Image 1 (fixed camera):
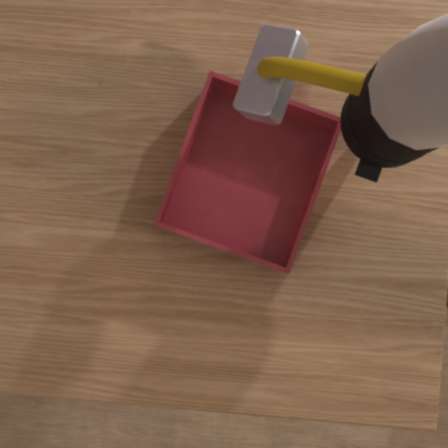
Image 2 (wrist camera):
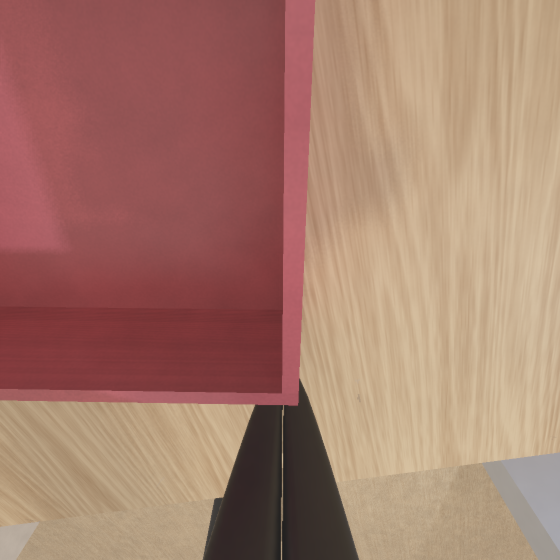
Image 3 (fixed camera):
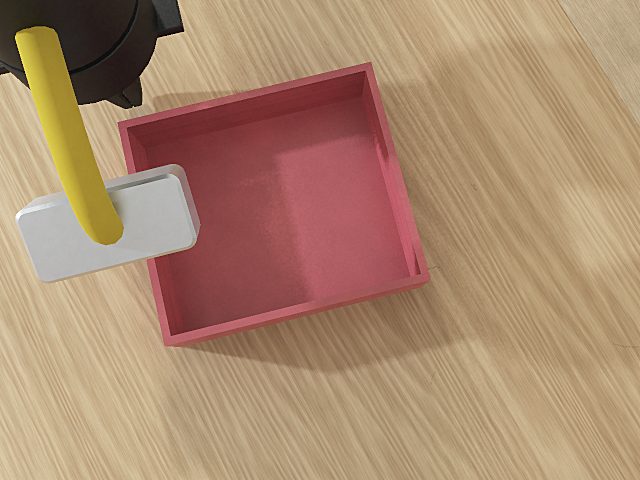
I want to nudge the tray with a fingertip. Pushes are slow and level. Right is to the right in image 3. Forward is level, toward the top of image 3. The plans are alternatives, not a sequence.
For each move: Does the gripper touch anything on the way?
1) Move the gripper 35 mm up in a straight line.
No
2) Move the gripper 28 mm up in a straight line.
No
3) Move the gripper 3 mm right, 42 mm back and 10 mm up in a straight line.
Yes
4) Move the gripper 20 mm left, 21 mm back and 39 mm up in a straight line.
No
